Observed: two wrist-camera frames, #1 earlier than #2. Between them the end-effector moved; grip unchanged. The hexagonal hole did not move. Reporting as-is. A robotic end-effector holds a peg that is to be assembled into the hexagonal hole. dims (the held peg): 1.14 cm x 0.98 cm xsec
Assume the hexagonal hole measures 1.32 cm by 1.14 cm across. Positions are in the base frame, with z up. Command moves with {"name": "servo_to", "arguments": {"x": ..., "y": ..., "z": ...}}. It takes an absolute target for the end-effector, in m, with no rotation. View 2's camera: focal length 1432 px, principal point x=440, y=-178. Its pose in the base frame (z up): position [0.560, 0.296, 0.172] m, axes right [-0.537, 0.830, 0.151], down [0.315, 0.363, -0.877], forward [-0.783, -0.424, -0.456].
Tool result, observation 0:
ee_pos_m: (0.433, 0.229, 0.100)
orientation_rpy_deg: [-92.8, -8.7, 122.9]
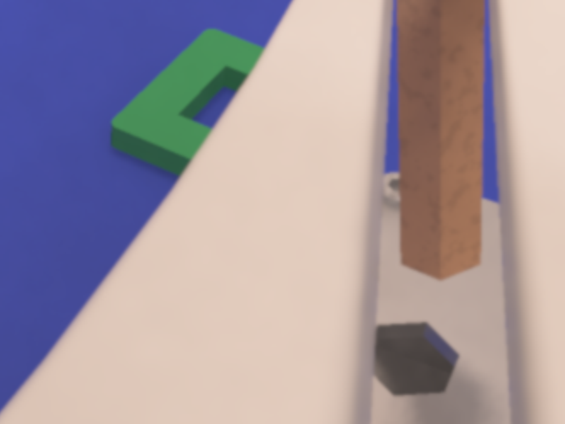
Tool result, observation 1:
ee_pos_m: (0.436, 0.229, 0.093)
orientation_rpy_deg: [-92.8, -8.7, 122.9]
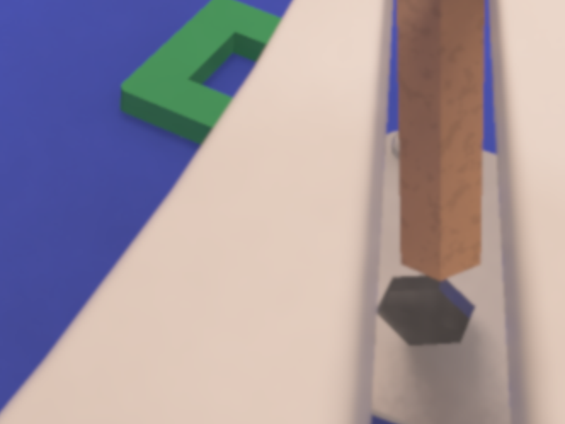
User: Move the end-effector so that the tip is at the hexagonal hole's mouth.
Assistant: {"name": "servo_to", "arguments": {"x": 0.436, "y": 0.229, "z": 0.082}}

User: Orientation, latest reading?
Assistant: [-92.8, -8.7, 122.9]

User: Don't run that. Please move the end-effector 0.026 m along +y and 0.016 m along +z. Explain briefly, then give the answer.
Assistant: Now at (0.436, 0.229, 0.093)
Move by (0.000, 0.026, 0.016)
x: 0.436 + 0.000 = 0.436
y: 0.229 + 0.026 = 0.255
z: 0.093 + 0.016 = 0.109
=> {"name": "servo_to", "arguments": {"x": 0.436, "y": 0.255, "z": 0.109}}

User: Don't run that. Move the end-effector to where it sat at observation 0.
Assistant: {"name": "servo_to", "arguments": {"x": 0.433, "y": 0.229, "z": 0.100}}
